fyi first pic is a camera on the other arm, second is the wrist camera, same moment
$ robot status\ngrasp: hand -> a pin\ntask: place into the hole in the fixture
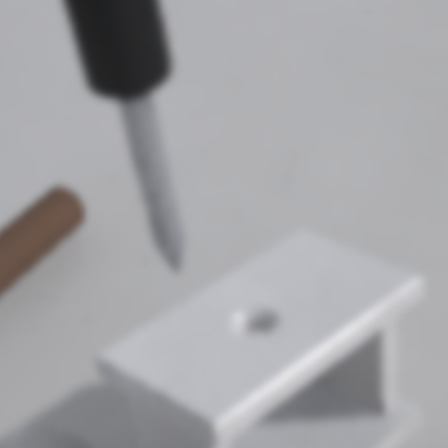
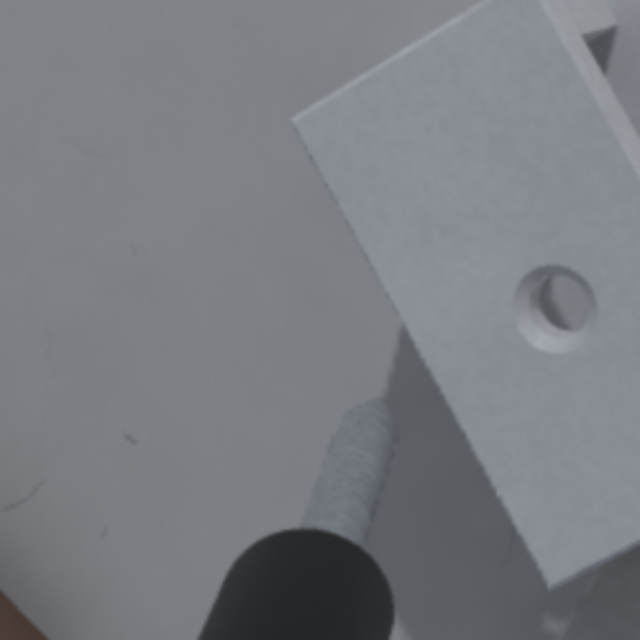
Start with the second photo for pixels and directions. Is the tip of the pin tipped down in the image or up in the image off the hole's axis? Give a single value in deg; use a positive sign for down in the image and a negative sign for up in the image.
-5

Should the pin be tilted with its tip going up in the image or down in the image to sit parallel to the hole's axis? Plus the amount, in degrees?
5° down

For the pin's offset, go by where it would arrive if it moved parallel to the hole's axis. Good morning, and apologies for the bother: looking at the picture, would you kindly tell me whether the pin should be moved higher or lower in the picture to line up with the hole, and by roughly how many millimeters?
Higher, by 8 mm

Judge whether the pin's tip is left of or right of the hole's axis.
left

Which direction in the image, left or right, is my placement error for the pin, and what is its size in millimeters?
Left, 14 mm

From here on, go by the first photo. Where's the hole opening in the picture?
(254, 321)

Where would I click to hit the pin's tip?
(177, 272)

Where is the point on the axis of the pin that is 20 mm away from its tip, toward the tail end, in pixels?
(153, 174)

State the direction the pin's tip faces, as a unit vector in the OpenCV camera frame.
[0.16, 0.59, 0.79]

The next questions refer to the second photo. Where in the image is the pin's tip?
(379, 401)

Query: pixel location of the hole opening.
(554, 309)

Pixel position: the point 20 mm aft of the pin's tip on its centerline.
(344, 501)

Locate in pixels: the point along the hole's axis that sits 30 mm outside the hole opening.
(405, 405)

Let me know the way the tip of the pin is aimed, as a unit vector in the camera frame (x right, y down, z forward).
[0.00, -0.18, 0.98]

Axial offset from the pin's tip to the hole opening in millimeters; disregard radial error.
2 mm

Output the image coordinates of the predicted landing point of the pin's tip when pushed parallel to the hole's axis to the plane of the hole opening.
(387, 395)

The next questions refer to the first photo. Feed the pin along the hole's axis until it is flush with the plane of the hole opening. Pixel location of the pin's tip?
(179, 282)

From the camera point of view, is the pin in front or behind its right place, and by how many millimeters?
Behind, 12 mm
